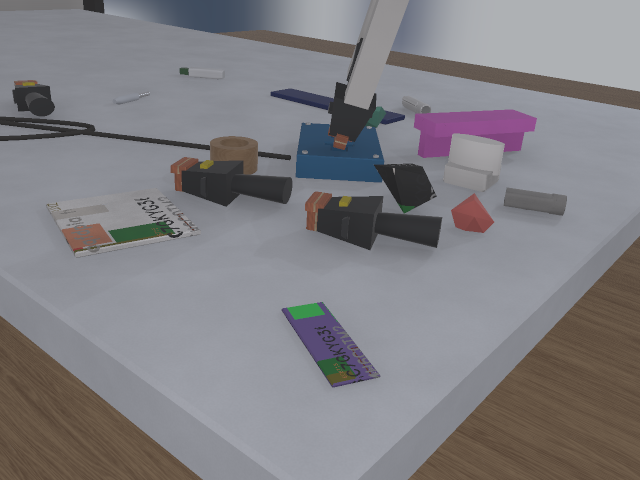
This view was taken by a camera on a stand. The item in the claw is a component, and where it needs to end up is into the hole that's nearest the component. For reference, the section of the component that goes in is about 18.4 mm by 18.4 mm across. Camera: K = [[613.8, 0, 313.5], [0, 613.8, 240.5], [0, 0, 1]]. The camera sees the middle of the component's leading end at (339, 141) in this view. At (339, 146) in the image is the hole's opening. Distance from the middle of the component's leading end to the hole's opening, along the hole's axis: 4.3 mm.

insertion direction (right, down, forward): [-0.05, 0.90, 0.42]
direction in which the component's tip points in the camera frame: [-0.26, 0.70, 0.67]
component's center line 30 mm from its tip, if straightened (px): (342, 99)
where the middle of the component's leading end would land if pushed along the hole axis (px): (338, 147)

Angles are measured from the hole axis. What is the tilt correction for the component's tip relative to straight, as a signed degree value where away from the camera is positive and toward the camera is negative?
-18°

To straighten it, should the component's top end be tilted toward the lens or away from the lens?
Away from the lens, 18 degrees.

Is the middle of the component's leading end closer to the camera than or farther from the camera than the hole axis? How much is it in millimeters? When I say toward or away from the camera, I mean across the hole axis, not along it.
Hard to tell from this view: probably between 11 mm closer and 0 mm. A closer look or another angle would help.
